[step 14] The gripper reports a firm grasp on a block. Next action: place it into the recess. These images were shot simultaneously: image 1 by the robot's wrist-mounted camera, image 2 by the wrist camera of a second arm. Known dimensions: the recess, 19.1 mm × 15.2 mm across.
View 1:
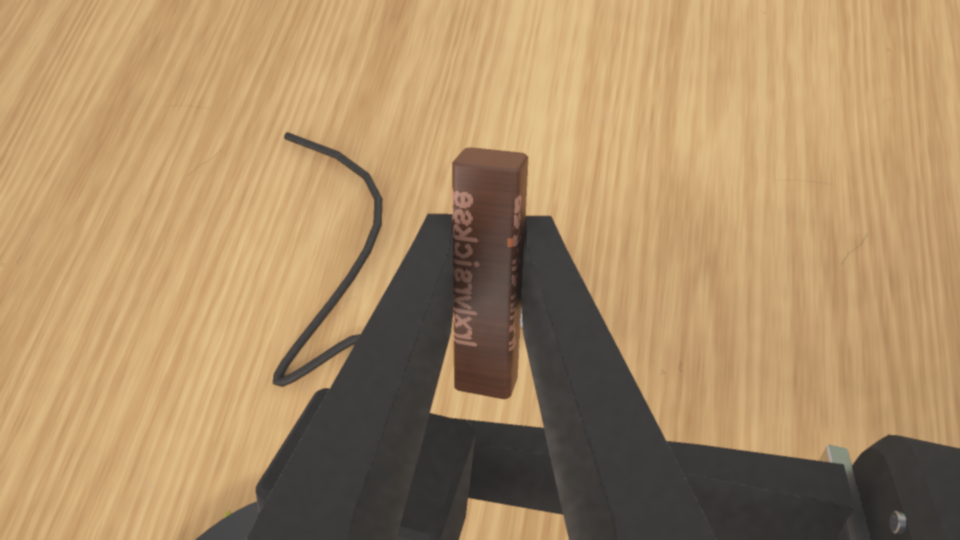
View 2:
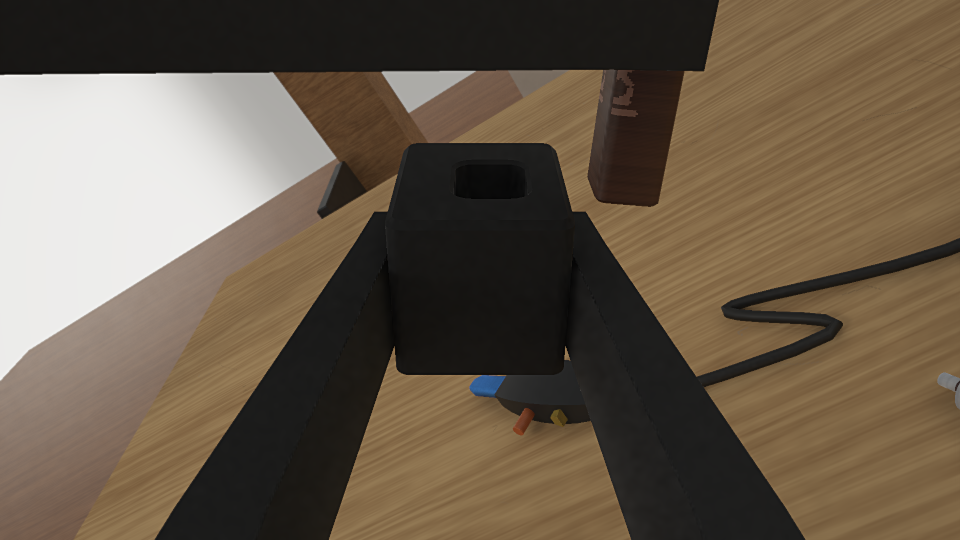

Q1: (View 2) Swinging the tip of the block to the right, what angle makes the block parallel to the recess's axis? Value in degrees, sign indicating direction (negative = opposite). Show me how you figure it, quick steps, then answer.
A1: Tip at [620, 191]
20 mm back along its center line: [640, 77]
If it were straight, that would be at [633, 79]
The difference has a component of 8.0 px to the right
At about 6.15 px/mm, that's 8.0 / 6.15 = 1.3 mm
Its rear end leans asin(1.3 / 20) = 4° that way, so its tip points to the left
Answer: 4
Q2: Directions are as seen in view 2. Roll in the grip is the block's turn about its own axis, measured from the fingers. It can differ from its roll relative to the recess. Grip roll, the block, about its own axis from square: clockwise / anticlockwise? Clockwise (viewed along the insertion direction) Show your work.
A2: Across its tip, its midline runs from [593, 189] to [648, 194]
Square in the fingers, that would run from [595, 191] to [646, 191]
So it's rolled about 14° clockwise
Answer: clockwise
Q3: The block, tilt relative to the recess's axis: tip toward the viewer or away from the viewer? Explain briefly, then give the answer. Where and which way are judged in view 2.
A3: Tip at [620, 191]
20 mm back along its center line: [640, 77]
If it were straight, that would be at [633, 79]
The difference has a component of 3.3 px away from the viewer
At about 1.71 px/mm, that's 3.3 / 1.71 = 1.9 mm
Its rear end leans asin(1.9 / 20) = 5° that way, so its tip points toward the viewer
Answer: toward
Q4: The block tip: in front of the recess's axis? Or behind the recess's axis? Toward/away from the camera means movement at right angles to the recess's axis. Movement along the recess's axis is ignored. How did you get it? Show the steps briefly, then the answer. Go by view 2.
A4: View 2: tip at [620, 191], recess at [490, 178]
View 1: tip at [486, 383], recess at [377, 447]
Let g be the gap along the axis, d the offset away from view 2's camera, and s the offset to the right in view 2
s ≈ 25.1 mm
In view 2 it looks -2.3 mm out along the axis: 0.92 g + 0.39 d - 0.04 s = -2.3
In view 1 it looks 27.5 mm across the axis (right is positive): -0.89 d + 0.46 s = 27.5
Solving: g = 6.2 mm, d = -17.9 mm
Answer: in front
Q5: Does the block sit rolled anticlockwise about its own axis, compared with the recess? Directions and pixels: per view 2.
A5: no
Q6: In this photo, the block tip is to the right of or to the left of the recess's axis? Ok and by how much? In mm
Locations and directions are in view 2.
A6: right, 25.1 mm
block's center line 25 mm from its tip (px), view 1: [487, 300]
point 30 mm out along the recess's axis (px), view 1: [377, 352]
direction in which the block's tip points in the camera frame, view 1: [-0.01, 0.87, 0.49]
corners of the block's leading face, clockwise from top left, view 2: [588, 177], [641, 182], [656, 207], [598, 202]
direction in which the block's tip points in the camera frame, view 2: [-0.08, 0.90, 0.43]
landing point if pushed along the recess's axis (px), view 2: [617, 222]
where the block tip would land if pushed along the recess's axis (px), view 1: [484, 400]
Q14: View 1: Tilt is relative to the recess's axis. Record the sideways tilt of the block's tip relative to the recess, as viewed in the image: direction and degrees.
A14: Right, 4°
